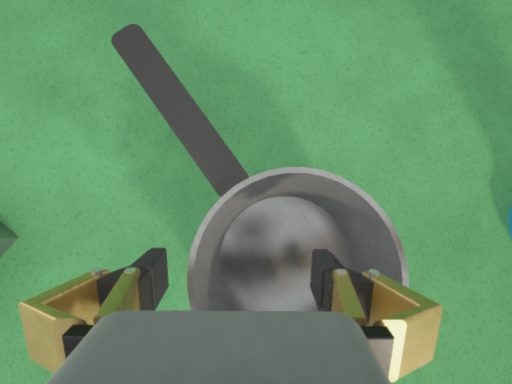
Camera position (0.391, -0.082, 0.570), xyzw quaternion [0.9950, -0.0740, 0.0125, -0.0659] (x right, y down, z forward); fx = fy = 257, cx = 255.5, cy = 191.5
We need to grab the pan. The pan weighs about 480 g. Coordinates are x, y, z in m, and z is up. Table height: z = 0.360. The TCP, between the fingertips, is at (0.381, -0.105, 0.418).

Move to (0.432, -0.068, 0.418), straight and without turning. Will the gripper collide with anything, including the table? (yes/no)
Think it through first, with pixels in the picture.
Path of the gripper's tip: (239, 268) to (316, 193)
Height above the table: 0.058 m to 0.058 m
After 0.018 m, a finger hits the pan at (189, 269).
Answer: yes

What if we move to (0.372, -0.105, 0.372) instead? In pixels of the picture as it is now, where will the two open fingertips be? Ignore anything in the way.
(176, 259) and (286, 260)

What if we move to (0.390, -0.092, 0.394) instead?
(191, 240) and (312, 241)

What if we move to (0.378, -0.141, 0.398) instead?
(179, 323) and (309, 323)

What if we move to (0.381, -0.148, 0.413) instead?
(178, 344) and (322, 344)

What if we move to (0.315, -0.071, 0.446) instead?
(0, 226) and (176, 228)

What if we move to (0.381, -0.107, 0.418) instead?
(168, 272) and (311, 273)
